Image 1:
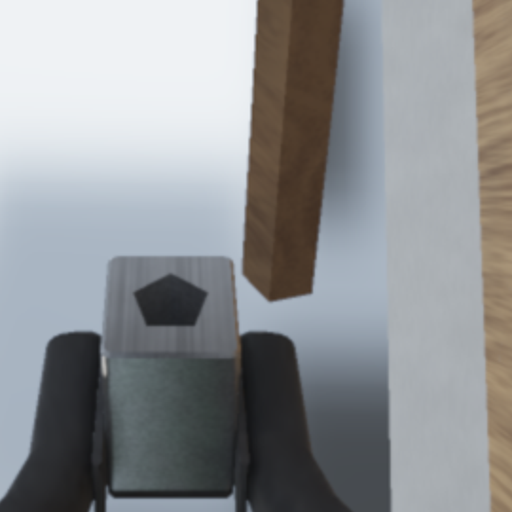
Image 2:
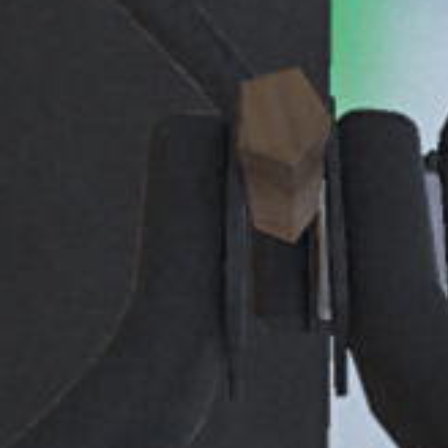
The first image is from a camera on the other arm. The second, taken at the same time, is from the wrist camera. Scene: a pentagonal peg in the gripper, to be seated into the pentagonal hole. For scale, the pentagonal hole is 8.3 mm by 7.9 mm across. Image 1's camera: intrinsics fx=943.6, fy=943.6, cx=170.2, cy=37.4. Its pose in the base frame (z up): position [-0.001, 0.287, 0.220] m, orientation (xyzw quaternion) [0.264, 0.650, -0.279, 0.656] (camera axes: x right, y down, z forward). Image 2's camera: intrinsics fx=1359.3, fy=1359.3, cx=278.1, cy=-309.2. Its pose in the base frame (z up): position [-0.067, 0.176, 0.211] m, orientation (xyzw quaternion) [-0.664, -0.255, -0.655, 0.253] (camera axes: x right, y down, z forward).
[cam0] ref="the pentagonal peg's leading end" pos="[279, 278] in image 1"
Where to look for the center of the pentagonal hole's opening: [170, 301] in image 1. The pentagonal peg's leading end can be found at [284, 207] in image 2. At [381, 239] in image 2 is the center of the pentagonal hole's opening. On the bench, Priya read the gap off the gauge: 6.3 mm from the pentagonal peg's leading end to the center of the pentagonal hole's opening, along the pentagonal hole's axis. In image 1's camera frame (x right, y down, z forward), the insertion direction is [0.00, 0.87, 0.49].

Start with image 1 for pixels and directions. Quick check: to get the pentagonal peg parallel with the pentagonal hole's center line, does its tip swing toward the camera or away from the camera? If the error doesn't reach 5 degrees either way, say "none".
none

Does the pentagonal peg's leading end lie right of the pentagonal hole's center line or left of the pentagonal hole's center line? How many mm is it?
11 mm right

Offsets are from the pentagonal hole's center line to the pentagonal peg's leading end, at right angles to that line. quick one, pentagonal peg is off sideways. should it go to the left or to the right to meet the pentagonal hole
to the left

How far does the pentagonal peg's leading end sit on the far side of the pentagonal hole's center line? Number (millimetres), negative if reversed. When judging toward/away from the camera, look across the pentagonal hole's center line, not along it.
-2

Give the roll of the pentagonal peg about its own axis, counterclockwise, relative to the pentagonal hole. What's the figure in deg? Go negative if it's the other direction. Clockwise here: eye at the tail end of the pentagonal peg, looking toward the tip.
15

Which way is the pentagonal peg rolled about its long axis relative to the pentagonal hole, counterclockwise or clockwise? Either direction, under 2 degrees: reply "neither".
Counterclockwise
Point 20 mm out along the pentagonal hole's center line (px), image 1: [170, 152]
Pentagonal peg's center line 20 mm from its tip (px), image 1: [292, 118]
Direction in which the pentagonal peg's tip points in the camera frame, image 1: [0.00, 0.86, 0.51]
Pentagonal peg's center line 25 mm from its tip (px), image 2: [282, 173]
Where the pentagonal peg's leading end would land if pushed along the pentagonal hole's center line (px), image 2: [284, 213]
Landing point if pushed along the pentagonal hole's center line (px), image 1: [276, 322]
